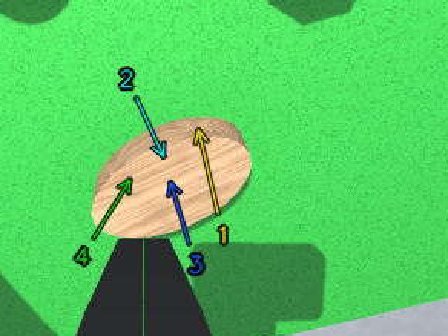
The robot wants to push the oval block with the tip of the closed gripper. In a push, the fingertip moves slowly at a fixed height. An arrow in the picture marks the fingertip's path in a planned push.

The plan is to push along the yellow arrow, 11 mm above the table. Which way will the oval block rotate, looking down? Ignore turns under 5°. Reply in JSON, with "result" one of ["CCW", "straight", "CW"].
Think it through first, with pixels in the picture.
The push goes from (218, 213) to (198, 130).
In the picture, it goes mostly up.
The center of mass is at (168, 177).
The push's line passes right of the center of mass.
Pushing up, right of the center of mass, turns it counterclockwise.
Answer: {"result": "CCW"}
